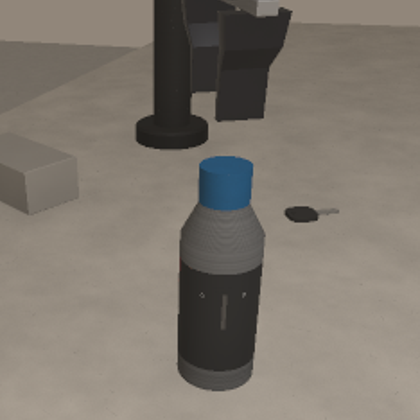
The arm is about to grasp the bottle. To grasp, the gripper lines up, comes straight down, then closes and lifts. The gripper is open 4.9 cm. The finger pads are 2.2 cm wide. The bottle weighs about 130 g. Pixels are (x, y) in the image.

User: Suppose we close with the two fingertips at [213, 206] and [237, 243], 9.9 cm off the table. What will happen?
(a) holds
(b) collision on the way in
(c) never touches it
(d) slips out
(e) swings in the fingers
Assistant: a
